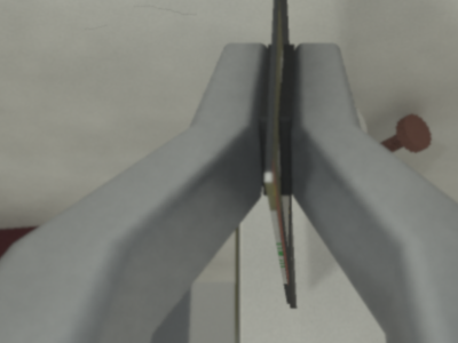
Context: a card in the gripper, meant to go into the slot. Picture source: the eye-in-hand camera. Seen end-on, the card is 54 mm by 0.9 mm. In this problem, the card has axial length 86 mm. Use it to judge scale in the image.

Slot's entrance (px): (289,210)
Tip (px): (290,206)
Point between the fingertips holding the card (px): (282,79)
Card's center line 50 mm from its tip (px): (284,126)
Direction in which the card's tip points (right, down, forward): [0.00, 0.53, 0.85]
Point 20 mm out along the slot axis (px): (295,189)
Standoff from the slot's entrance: 5.0 mm
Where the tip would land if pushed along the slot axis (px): (288,211)
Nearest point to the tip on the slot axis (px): (290,205)
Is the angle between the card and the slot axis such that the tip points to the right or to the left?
Right
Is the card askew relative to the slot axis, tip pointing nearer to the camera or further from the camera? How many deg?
Nearer, 1°
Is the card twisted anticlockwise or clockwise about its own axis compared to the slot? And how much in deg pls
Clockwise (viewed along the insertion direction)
Clockwise, 4°
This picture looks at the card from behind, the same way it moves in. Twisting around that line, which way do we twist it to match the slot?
Counterclockwise.
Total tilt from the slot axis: 7°
